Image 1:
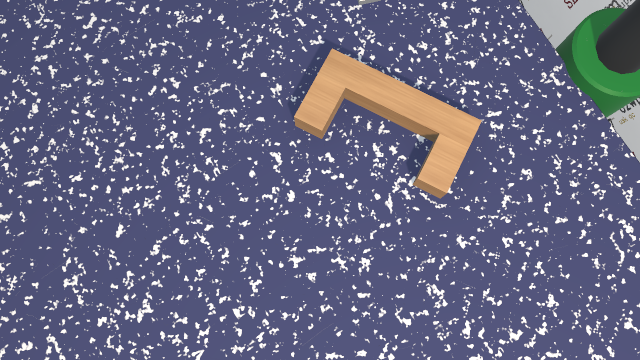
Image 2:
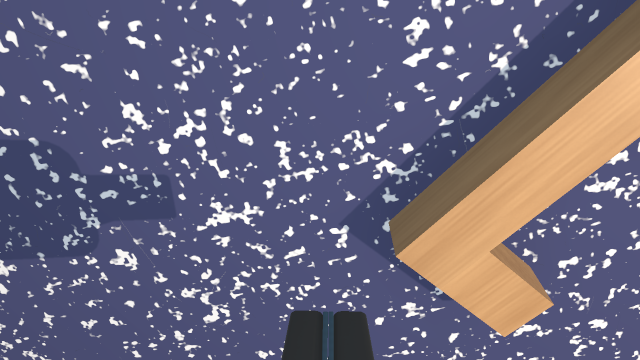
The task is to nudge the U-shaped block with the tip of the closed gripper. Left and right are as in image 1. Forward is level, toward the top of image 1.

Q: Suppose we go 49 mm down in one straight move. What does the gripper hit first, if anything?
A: Nothing
